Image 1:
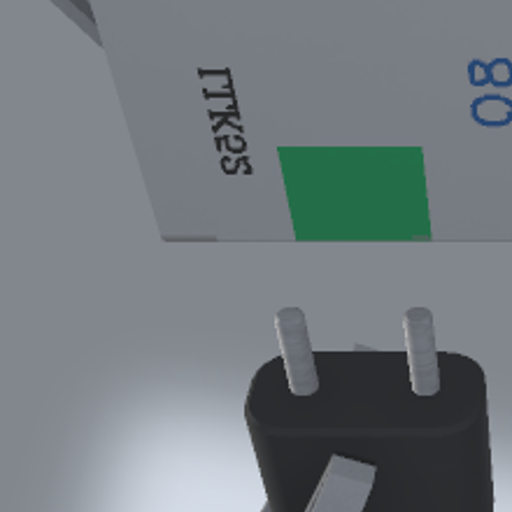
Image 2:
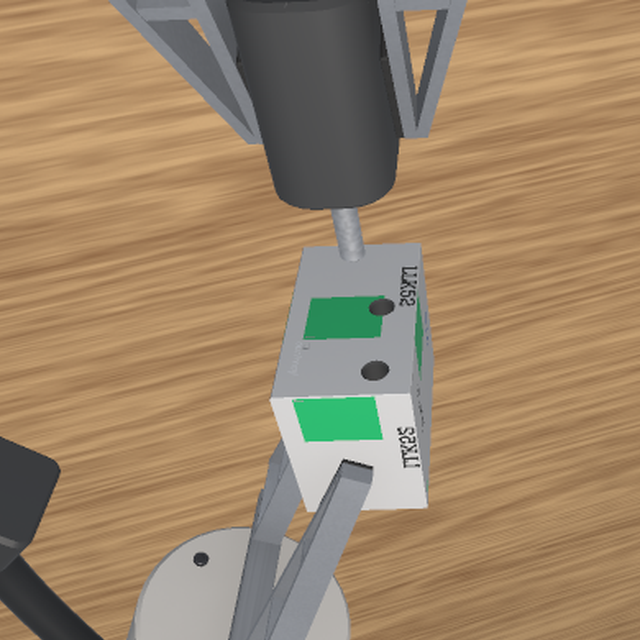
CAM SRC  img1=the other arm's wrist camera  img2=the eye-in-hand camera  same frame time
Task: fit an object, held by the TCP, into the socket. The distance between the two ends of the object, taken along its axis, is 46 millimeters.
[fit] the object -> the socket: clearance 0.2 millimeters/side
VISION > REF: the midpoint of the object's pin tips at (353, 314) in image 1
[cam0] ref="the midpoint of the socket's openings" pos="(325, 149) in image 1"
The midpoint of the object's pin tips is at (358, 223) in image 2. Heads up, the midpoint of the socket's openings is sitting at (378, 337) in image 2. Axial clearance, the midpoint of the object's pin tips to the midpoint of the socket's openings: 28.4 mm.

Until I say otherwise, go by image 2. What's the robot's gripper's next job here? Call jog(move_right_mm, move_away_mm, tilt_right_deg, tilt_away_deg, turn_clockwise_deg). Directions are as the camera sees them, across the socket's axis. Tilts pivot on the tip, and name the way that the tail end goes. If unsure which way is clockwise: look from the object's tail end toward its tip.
jog(0.0, 0.1, 0, 0, 0)
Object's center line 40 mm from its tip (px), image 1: (383, 491)
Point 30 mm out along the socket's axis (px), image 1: (354, 322)
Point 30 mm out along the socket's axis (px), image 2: (356, 216)
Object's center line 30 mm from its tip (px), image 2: (328, 62)
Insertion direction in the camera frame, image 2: [0.03, 0.67, 0.74]
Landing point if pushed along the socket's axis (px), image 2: (378, 337)
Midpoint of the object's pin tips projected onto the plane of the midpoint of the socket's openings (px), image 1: (324, 149)
